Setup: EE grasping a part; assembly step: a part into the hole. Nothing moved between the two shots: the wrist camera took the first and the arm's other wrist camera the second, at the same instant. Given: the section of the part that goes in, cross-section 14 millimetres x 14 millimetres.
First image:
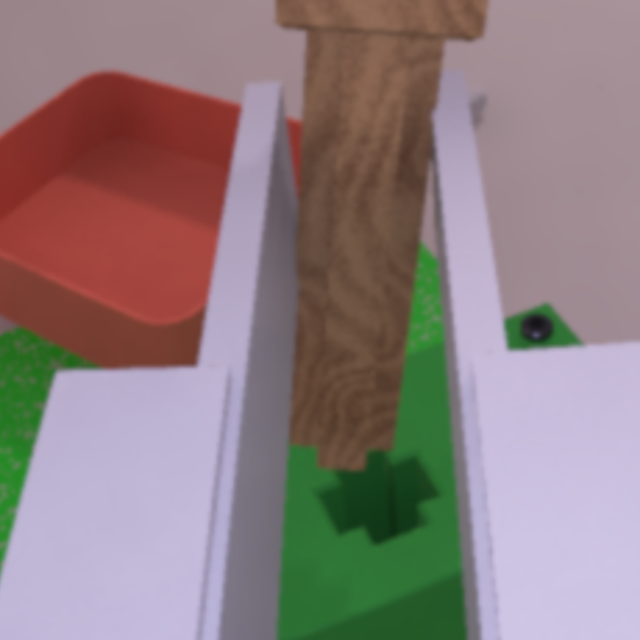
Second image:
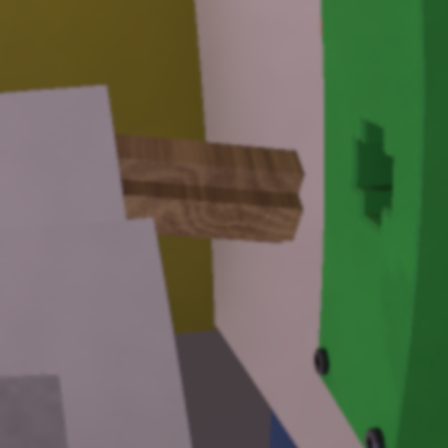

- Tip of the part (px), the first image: (341, 431)
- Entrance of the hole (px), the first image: (378, 492)
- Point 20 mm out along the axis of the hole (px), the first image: (368, 401)
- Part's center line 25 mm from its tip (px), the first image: (353, 288)
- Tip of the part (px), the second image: (289, 197)
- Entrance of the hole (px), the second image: (371, 174)
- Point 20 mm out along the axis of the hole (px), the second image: (251, 183)
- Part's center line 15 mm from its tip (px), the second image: (198, 190)
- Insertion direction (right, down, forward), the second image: [1.00, -0.07, -0.05]
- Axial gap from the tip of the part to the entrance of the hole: 13.0 mm
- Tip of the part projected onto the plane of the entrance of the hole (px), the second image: (364, 191)
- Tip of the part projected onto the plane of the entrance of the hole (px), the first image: (349, 487)
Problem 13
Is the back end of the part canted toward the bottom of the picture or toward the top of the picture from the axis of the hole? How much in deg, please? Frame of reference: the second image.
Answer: 9 degrees up
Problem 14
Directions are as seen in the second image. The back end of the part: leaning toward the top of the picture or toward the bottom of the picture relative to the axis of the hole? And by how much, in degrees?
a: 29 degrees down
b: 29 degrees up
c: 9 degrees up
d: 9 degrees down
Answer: c
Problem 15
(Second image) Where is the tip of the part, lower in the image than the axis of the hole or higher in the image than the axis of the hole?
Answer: Lower
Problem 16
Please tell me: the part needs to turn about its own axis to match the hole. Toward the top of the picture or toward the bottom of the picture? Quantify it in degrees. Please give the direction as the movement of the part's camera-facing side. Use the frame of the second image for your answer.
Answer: 23 degrees up
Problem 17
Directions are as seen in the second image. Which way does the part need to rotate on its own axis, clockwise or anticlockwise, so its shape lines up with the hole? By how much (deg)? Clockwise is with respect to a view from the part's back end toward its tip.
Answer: 23 degrees anticlockwise
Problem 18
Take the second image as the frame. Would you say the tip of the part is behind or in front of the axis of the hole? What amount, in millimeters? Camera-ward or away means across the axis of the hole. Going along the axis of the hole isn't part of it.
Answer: 3.4 mm behind
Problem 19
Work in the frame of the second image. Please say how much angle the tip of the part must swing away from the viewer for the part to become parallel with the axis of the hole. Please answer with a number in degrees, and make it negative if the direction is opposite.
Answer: -2
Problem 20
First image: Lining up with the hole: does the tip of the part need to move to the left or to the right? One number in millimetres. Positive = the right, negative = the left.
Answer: 4.1
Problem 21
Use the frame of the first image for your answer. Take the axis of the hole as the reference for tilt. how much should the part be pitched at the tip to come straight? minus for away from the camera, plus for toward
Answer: -3°
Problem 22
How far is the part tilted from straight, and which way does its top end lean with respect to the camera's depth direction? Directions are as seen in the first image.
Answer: 3 degrees, top end away from the camera
